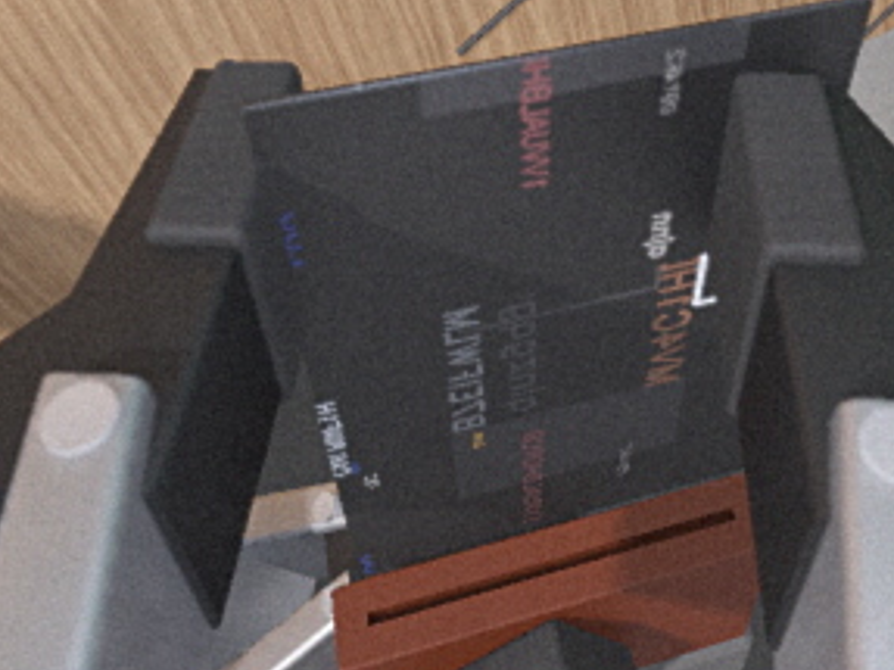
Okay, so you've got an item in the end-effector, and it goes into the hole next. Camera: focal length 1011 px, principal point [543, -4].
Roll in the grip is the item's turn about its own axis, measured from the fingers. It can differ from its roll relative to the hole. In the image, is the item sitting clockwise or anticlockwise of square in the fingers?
anticlockwise
